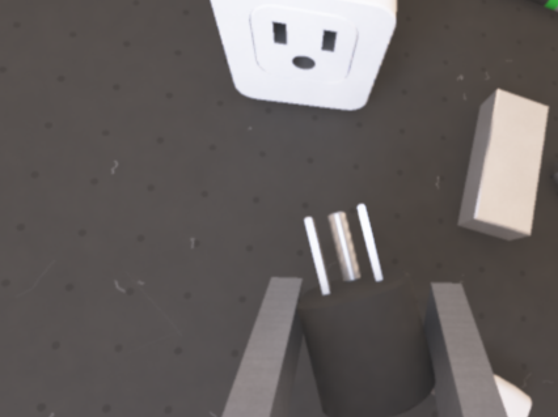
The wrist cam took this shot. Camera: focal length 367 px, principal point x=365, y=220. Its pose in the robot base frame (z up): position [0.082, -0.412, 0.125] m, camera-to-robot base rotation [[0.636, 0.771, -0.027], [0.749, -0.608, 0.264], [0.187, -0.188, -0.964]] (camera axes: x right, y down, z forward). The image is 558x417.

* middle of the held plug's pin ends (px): x=335, y=212
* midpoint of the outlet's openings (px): x=304, y=50
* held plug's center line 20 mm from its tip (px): x=354, y=288
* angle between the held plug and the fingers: 61°
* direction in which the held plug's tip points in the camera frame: [-0.24, -0.97, 0.01]
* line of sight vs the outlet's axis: 54°
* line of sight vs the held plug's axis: 87°
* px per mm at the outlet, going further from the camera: 2.3
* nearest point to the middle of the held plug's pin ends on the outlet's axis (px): x=292, y=209
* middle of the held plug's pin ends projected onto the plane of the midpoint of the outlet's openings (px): x=343, y=54
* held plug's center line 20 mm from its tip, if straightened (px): x=331, y=291
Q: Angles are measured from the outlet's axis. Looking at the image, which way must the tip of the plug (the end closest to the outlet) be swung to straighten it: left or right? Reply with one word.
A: right
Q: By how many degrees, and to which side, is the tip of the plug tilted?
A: 17° to the left
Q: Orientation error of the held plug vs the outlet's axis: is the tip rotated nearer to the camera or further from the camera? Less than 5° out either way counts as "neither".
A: nearer
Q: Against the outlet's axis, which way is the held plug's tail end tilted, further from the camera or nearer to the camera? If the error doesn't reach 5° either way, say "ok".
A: further
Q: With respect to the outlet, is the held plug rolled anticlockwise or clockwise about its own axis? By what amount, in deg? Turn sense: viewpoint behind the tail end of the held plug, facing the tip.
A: 9° anticlockwise
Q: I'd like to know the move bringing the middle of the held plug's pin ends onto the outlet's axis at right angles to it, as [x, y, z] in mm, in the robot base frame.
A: [-7.2, -8.0, -0.5]
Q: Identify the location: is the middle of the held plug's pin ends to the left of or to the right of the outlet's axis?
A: right
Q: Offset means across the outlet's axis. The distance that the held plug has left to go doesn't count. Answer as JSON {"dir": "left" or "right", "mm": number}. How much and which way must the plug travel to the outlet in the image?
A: {"dir": "left", "mm": 10.8}
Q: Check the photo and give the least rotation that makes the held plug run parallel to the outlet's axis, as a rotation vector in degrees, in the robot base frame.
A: [-5, -5, -18]
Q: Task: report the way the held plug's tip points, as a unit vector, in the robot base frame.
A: [-0.90, 0.41, 0.13]
